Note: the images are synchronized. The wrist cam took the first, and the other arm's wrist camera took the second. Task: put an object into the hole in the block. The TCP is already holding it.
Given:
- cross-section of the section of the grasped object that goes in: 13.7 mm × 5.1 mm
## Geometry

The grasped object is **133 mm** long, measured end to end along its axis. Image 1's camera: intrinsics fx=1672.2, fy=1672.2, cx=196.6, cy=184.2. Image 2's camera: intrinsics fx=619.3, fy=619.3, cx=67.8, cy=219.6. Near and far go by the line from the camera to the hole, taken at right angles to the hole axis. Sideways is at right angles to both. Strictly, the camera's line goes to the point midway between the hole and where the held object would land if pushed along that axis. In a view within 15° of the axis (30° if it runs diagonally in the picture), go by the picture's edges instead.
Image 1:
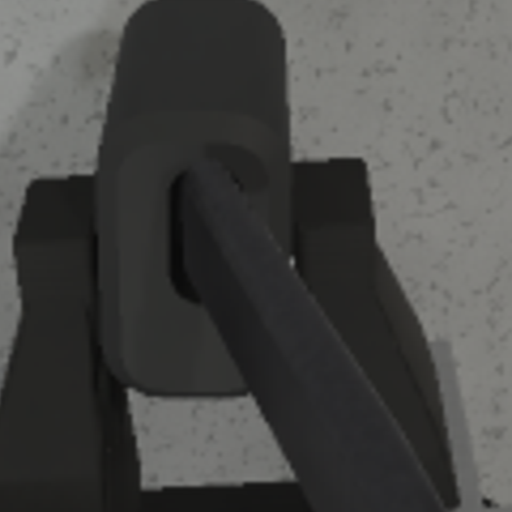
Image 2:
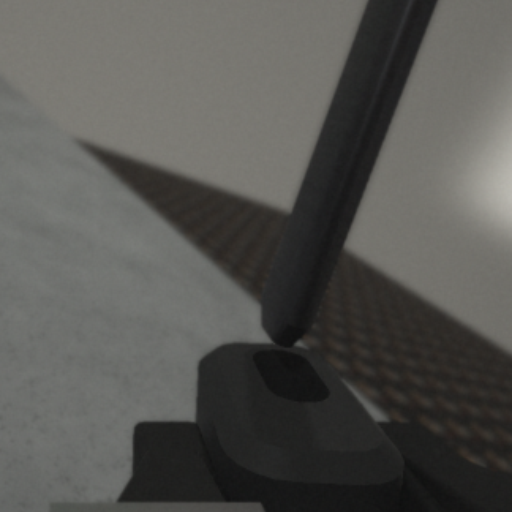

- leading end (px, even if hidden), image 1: x=197, y=206
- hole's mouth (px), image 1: x=206, y=236
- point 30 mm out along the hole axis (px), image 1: x=198, y=388
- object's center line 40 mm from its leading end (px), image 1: x=316, y=405
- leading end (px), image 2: x=275, y=336
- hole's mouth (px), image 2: x=288, y=373
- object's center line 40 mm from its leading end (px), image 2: x=375, y=69
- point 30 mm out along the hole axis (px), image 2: x=305, y=161
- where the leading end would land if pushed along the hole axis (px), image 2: x=274, y=357
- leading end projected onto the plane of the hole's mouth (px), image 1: x=198, y=191

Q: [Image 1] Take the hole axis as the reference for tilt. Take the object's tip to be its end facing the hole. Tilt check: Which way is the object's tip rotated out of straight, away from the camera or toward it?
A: The tip is rotated 2° away from the camera.

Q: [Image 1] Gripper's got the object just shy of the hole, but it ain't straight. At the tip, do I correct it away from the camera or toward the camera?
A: Toward

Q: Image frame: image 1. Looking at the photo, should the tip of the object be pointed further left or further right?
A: It should be pointed further right.

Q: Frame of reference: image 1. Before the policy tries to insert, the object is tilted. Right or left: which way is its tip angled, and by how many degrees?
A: Left, 15 degrees

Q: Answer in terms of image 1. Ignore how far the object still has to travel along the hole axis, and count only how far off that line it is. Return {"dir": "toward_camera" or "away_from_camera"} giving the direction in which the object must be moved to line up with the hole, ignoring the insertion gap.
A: {"dir": "away_from_camera"}

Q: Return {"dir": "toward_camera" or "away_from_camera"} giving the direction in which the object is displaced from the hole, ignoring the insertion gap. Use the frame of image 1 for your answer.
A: {"dir": "toward_camera"}
